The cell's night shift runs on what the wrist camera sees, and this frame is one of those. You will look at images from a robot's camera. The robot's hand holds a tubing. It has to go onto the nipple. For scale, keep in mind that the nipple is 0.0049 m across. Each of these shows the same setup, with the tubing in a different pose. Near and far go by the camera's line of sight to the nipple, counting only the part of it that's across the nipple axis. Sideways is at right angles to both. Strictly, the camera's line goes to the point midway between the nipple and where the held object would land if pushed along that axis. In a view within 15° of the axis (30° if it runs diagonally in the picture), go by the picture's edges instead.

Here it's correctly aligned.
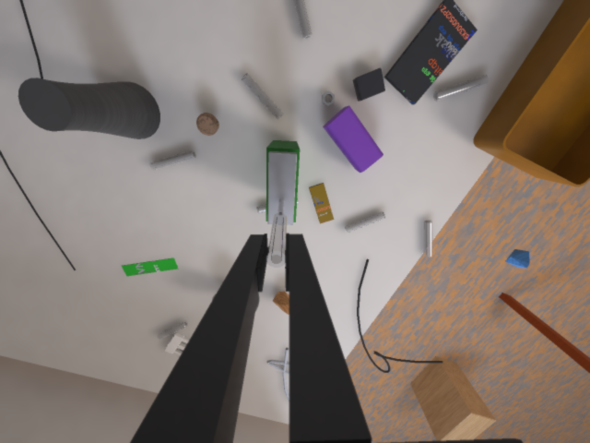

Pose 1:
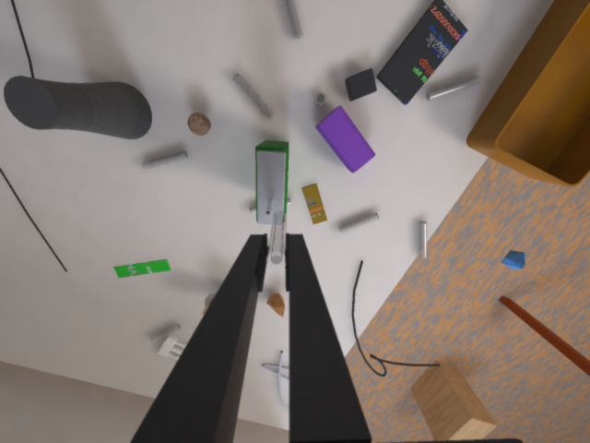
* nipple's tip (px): (268, 212)
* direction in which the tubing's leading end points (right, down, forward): [-0.03, -0.41, 0.91]

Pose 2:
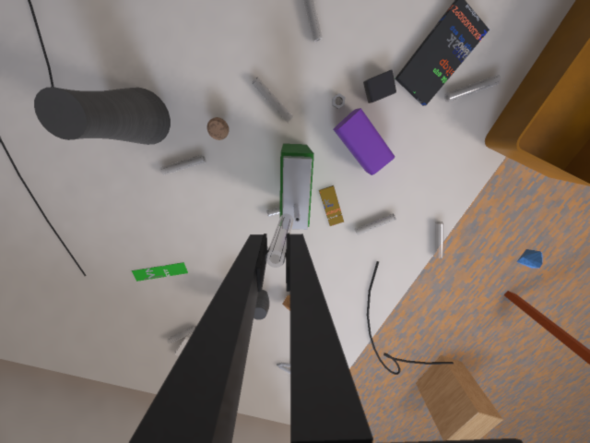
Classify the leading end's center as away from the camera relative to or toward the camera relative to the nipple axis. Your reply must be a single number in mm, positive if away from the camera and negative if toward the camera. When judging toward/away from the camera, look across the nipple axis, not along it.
-3
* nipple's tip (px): (297, 219)
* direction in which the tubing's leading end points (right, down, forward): [0.07, -0.36, 0.93]

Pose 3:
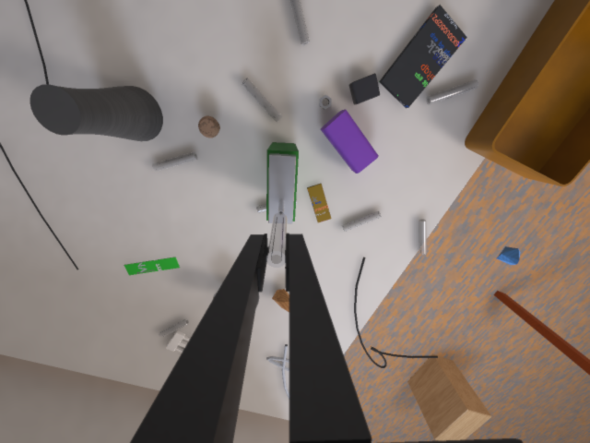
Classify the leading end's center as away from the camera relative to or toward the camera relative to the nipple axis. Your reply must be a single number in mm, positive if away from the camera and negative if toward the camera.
-3
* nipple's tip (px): (280, 213)
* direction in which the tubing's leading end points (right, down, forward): [-0.02, -0.38, 0.92]

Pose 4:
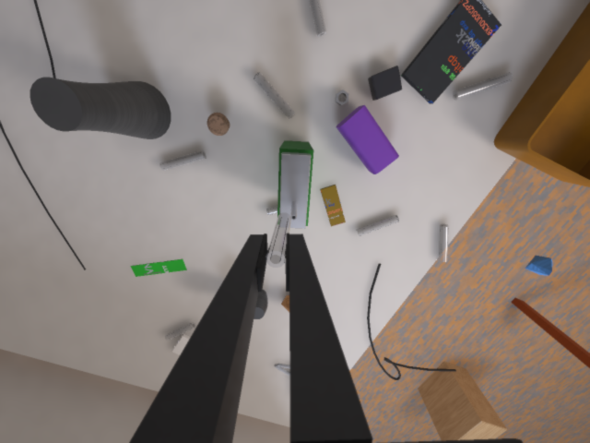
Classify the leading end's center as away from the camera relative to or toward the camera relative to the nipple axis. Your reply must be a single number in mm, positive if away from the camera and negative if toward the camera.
1
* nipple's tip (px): (293, 217)
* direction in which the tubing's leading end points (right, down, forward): [0.04, -0.38, 0.92]

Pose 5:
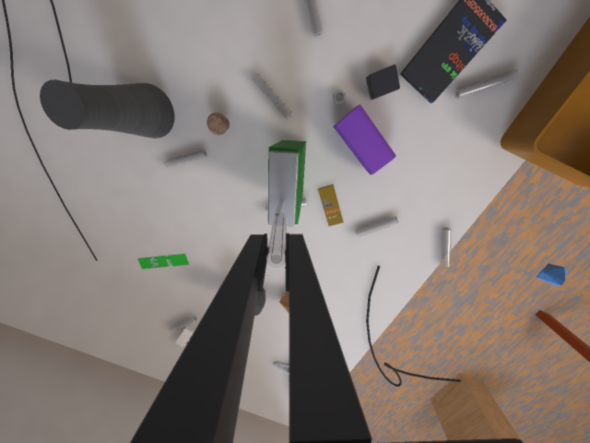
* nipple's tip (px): (276, 214)
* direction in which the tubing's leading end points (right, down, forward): [-0.02, -0.38, 0.92]
